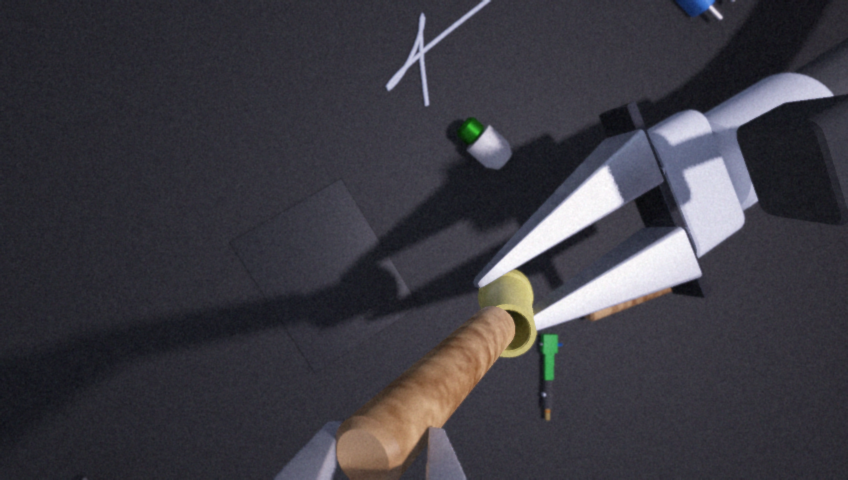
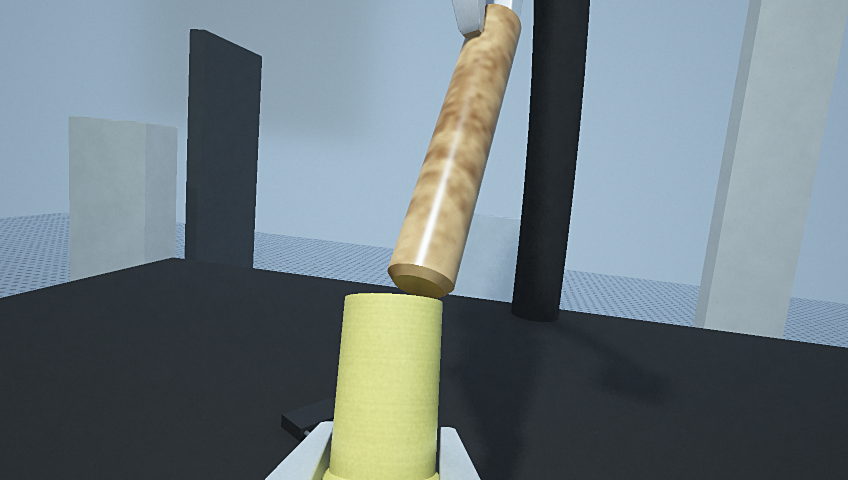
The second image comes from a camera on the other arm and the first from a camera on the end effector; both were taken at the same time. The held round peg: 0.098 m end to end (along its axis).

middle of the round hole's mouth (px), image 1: (507, 331)
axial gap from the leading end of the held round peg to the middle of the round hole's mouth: 3.9 mm
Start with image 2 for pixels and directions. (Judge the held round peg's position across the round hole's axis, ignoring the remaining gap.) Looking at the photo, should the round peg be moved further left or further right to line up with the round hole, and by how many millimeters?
Further left, 5.7 mm
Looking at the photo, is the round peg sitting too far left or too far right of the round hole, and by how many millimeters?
Too far right, 5.7 mm
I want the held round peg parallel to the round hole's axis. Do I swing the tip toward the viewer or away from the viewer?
away
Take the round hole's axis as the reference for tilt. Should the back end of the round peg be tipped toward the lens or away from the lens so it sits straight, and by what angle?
Toward the lens, 12°
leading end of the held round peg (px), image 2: (418, 287)
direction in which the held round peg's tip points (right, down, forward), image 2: [-0.25, 0.86, -0.45]
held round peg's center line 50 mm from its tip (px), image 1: (447, 373)
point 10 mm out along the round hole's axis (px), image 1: (508, 341)
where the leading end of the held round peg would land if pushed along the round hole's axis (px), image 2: (417, 302)
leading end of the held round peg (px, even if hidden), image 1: (495, 325)
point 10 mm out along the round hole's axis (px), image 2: (396, 259)
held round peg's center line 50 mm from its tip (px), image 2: (464, 132)
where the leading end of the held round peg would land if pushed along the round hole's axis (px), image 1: (495, 322)
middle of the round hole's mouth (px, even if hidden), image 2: (394, 300)
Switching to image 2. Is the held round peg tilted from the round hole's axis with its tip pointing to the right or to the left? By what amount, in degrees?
left, 13°
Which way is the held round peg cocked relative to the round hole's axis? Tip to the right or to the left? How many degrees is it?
left, 13°
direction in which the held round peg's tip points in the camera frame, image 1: [0.40, -0.13, 0.91]
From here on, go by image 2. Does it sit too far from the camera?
Yes.
